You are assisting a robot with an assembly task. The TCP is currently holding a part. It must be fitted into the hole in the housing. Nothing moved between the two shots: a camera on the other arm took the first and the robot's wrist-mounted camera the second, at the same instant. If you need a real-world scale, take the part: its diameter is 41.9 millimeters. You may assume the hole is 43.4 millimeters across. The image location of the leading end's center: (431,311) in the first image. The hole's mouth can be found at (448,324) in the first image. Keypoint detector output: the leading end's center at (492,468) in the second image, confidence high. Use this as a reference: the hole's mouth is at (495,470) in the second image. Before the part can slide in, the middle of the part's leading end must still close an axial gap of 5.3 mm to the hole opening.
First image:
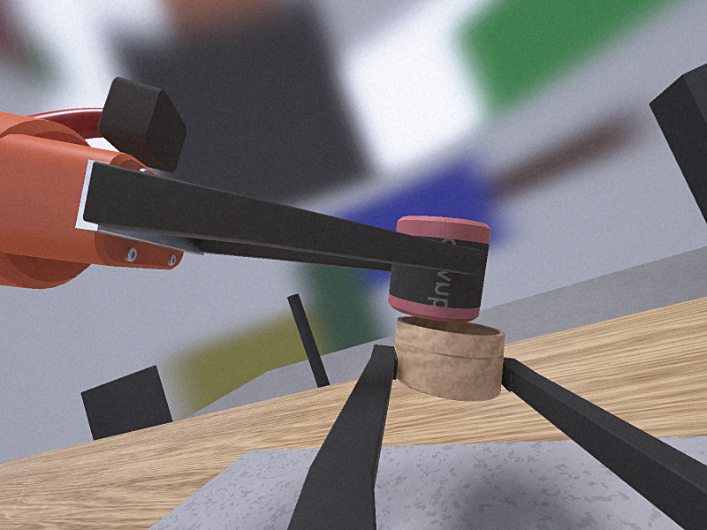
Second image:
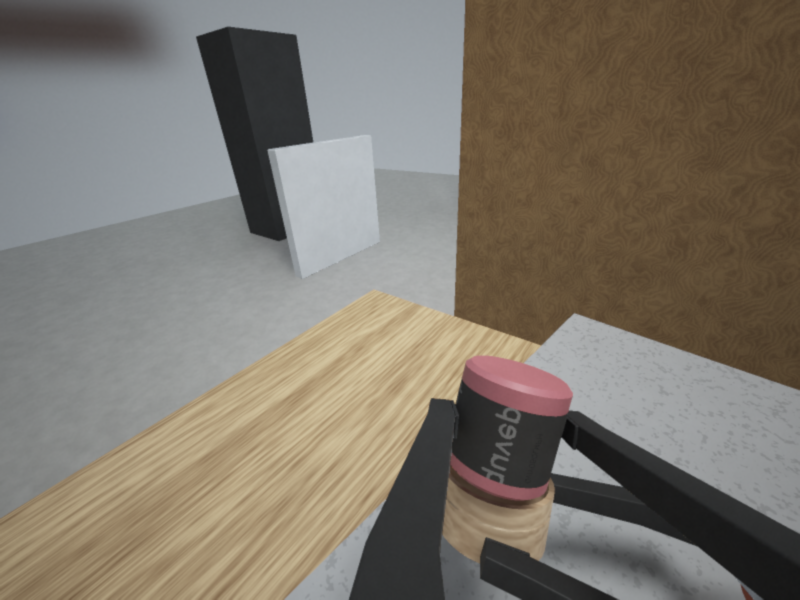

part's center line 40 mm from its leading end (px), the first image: (442,226)
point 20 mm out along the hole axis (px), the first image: (452,282)
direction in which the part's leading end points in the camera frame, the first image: [-0.11, 0.99, 0.07]
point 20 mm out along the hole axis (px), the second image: (502,427)
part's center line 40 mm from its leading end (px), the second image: (516,377)
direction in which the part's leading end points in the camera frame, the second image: [-0.21, 0.97, 0.11]
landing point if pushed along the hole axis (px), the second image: (491,479)
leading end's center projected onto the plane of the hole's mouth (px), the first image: (430,322)
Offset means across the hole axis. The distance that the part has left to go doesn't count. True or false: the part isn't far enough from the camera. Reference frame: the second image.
True
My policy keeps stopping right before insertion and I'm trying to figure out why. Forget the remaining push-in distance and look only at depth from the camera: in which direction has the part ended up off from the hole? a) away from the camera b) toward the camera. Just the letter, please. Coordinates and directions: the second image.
b
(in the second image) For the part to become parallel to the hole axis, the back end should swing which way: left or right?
left
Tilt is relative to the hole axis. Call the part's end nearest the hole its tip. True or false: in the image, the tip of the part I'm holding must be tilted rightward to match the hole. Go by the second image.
True
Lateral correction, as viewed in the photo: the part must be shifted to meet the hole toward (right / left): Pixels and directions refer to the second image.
Right
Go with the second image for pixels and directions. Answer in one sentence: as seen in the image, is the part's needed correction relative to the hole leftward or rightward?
Its needed correction is rightward.
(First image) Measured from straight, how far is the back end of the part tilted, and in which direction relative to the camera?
5.3°, toward the camera
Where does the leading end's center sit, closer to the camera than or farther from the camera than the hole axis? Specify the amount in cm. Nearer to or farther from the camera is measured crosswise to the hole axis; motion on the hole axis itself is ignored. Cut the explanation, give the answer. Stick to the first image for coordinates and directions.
farther, 0.02 cm
